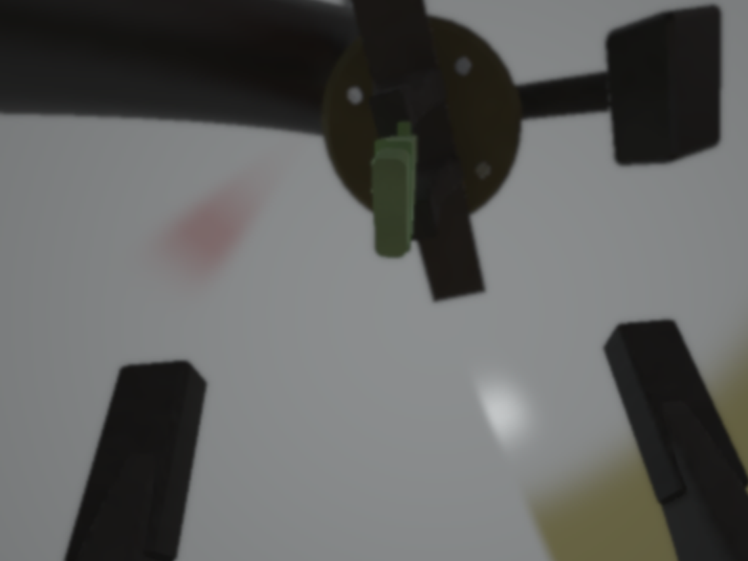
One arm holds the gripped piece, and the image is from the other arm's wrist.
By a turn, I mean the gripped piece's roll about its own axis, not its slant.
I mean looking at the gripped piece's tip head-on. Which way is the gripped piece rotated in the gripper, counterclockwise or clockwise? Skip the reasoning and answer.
clockwise
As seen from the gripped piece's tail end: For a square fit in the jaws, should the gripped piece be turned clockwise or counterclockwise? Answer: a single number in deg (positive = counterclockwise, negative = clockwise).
-16
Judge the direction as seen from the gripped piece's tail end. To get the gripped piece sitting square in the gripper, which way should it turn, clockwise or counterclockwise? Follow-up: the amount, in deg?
clockwise, 16°
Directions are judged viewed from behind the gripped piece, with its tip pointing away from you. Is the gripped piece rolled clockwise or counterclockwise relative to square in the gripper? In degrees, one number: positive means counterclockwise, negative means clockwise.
16
